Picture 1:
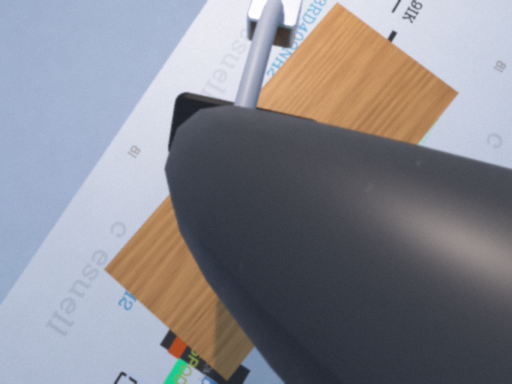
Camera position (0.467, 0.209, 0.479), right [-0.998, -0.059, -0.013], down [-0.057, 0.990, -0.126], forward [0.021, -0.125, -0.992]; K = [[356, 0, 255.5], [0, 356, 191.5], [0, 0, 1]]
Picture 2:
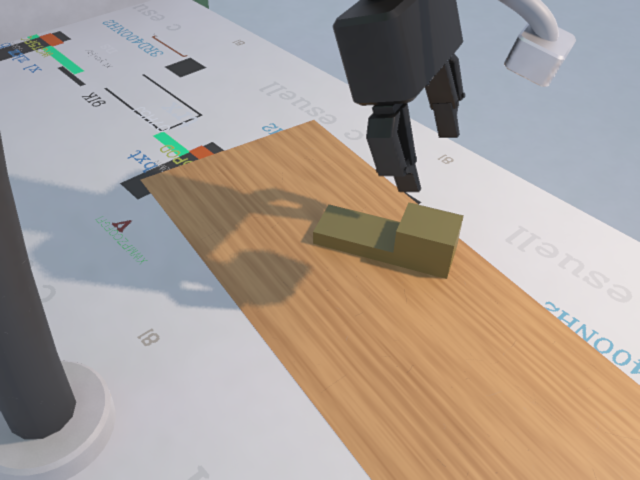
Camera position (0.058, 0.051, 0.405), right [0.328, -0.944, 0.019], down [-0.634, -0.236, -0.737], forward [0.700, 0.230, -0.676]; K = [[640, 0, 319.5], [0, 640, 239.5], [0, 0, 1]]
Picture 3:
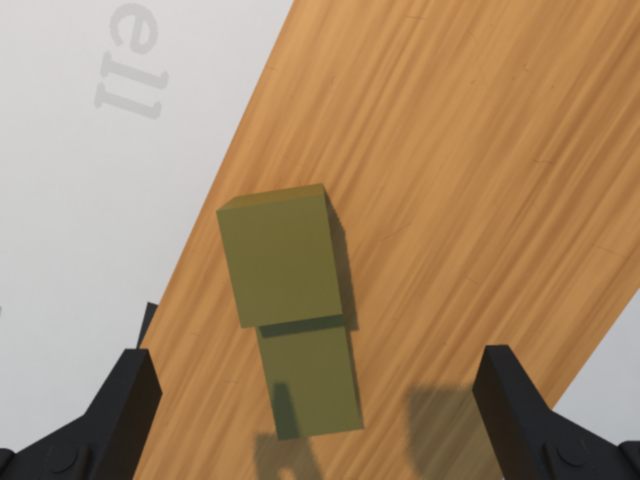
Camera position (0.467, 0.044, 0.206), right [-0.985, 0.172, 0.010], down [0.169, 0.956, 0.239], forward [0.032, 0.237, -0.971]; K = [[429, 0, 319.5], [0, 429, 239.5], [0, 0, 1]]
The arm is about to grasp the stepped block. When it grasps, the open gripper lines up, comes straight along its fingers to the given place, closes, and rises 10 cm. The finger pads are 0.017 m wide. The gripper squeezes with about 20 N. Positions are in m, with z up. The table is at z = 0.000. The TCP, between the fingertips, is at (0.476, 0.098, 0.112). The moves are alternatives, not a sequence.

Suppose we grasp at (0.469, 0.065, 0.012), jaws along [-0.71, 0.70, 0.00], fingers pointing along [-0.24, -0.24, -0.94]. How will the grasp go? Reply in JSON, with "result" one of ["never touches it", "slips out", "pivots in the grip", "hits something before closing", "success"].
{"result": "slips out"}

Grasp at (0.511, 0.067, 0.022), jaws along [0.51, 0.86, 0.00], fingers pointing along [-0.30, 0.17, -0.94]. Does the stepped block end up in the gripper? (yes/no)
no

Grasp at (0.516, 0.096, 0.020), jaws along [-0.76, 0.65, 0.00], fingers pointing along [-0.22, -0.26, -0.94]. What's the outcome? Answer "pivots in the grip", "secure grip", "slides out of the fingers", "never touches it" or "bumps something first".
bumps something first

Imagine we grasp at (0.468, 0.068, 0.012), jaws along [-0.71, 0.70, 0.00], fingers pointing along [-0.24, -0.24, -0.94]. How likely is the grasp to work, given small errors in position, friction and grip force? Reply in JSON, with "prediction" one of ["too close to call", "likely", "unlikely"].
{"prediction": "unlikely"}

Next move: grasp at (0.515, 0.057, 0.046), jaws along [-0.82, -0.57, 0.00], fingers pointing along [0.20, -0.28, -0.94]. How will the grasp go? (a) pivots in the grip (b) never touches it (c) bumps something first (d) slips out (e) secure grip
b

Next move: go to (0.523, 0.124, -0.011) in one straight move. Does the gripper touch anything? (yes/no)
yes

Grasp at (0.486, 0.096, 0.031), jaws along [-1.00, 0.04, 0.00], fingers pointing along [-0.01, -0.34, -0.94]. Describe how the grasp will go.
It's held firmly, and lifts cleanly.

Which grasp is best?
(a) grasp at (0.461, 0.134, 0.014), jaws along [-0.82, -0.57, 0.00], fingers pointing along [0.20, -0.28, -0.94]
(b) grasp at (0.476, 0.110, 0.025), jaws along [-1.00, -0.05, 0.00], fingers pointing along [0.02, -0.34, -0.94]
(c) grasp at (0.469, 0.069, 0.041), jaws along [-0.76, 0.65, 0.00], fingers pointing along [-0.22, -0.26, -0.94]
(b)

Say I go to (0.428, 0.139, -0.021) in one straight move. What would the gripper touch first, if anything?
The stepped block
